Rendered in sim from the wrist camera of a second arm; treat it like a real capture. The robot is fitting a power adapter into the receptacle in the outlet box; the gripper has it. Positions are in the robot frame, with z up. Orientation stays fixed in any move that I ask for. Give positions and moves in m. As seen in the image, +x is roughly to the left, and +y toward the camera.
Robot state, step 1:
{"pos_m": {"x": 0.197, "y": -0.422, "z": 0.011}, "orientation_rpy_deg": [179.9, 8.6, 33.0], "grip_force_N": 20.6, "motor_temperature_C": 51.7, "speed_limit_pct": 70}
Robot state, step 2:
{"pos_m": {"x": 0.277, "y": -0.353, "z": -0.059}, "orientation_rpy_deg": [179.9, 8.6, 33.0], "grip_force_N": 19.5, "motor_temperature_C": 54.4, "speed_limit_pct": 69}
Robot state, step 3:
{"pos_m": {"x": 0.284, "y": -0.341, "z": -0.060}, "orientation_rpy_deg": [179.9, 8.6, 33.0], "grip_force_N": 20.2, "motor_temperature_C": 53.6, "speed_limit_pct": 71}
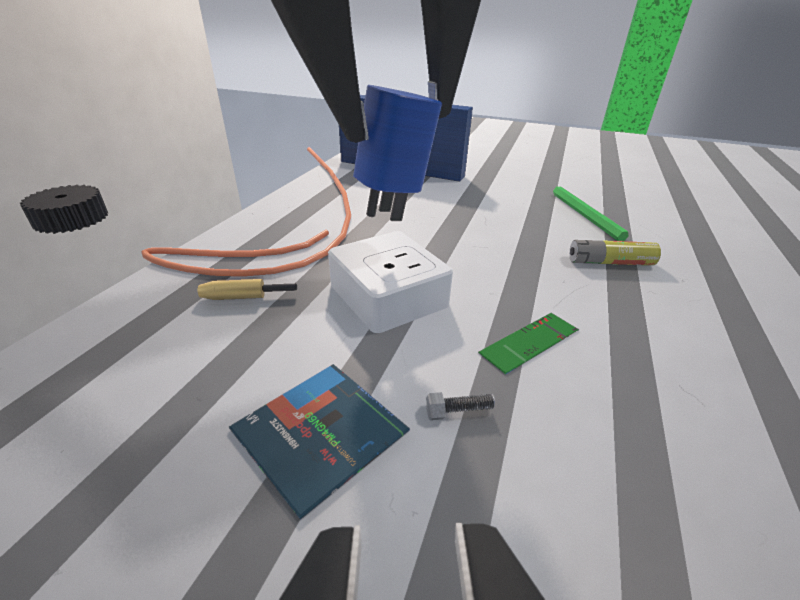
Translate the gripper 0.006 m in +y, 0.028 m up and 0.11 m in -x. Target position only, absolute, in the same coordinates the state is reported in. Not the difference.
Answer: {"x": 0.174, "y": -0.335, "z": -0.032}
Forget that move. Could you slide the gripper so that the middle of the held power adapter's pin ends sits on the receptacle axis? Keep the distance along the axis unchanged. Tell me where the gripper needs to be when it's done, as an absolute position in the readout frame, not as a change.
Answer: {"x": 0.274, "y": -0.332, "z": -0.060}
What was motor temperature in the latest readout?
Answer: 53.6 C
